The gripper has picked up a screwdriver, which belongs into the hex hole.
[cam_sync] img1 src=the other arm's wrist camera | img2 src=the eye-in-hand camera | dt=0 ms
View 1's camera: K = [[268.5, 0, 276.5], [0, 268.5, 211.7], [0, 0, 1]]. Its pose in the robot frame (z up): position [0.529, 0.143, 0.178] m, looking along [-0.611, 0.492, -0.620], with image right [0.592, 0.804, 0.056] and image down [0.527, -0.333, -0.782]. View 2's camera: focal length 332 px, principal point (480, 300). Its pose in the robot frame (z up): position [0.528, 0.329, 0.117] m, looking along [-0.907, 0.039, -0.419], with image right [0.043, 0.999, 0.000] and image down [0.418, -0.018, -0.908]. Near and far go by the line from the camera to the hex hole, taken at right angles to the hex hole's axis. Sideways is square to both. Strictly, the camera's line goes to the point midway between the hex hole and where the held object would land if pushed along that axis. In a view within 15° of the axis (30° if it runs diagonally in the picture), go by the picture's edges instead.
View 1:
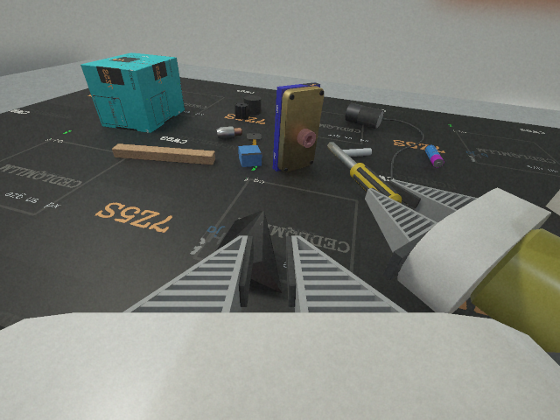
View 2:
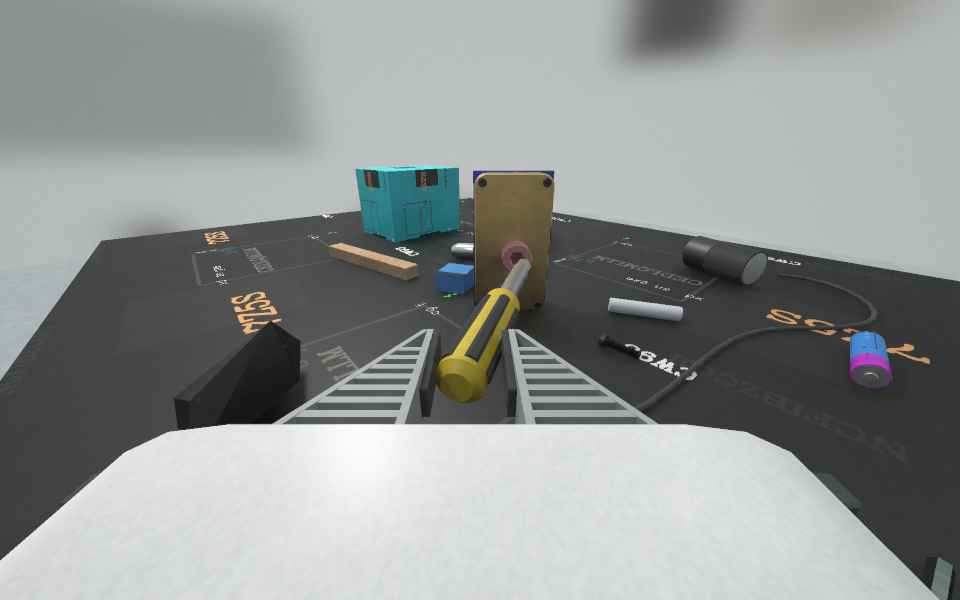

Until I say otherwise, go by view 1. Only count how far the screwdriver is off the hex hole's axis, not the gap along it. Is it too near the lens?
Yes
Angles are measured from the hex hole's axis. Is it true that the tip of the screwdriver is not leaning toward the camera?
Yes
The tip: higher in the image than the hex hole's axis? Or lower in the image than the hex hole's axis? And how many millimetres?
Higher, 6.5 mm
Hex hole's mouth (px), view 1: (309, 140)
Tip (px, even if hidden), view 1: (330, 145)
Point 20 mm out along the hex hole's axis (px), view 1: (320, 146)
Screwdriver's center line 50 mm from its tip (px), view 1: (353, 166)
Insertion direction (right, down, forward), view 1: [-0.56, -0.54, 0.63]
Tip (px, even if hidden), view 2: (523, 265)
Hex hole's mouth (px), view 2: (517, 259)
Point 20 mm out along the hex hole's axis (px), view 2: (520, 268)
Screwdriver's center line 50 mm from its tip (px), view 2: (505, 298)
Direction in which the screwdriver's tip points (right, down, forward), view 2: [0.28, -0.40, 0.87]
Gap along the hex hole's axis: 35.0 mm
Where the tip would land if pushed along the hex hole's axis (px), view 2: (517, 248)
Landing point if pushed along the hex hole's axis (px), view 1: (310, 134)
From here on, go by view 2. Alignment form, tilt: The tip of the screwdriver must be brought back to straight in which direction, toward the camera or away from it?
The tip must be brought back 6.4° toward the camera.
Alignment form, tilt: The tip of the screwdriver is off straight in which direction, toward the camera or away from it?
The tip is off straight by 6.4° away from the camera.
